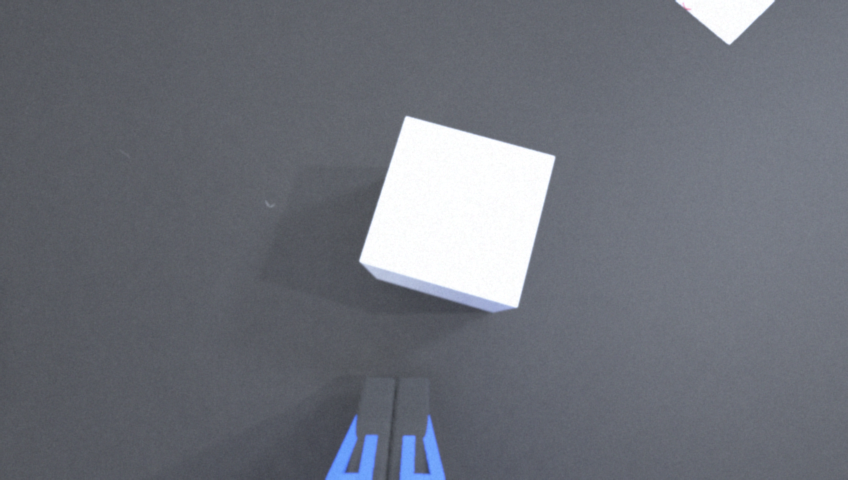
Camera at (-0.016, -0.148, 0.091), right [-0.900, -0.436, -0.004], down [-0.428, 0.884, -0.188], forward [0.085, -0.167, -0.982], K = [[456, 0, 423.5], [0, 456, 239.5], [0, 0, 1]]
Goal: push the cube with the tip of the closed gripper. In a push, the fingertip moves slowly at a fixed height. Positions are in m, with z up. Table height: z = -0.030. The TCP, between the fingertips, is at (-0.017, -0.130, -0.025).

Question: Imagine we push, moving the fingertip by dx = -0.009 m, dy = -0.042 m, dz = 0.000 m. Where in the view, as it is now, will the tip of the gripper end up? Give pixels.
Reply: (503, 256)

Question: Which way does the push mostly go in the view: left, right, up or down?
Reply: up

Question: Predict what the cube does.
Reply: It slides, and turns counterclockwise by about 40° (seen from above).

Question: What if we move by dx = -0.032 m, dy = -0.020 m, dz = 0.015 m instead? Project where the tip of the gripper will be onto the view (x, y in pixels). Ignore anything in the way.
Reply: (571, 385)

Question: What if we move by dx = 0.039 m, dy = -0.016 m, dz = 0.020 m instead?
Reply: (261, 257)
